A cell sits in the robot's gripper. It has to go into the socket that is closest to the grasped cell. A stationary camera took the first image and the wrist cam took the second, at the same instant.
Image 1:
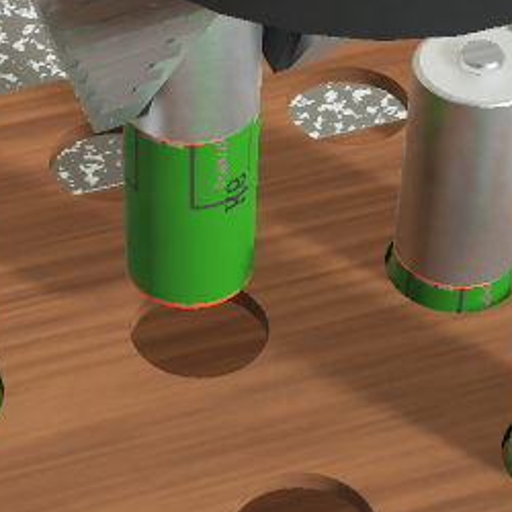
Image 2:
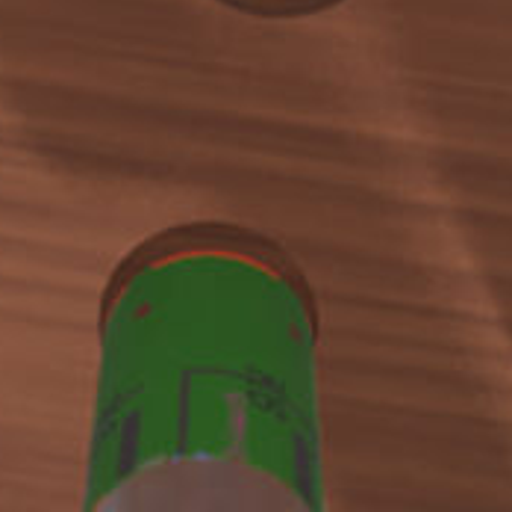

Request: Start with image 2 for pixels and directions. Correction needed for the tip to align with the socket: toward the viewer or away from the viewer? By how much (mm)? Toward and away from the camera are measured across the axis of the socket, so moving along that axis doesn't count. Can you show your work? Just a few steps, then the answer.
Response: Image 2: tip at (207, 345), socket at (207, 324)
Image 1: tip at (189, 266), socket at (199, 328)
Let g be the gap along the axis, d the offset away from image 2's camera, and s the offset to the right in image 2
s ≈ 0.0 mm
In image 2 it looks 1.3 mm out along the axis: 0.5 g + 0.87 d = 1.3
In image 1 it looks 6.9 mm out along the axis: 0.71 g - 0.62 d + 0.33 s = 6.9
Solving: g = 7.3 mm, d = -2.7 mm
Answer: Away, 2.7 mm
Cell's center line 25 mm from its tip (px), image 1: (191, 89)
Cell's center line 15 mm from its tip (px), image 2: (204, 478)
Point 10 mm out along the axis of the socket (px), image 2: (205, 403)
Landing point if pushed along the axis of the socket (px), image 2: (209, 290)
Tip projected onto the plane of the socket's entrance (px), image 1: (188, 313)
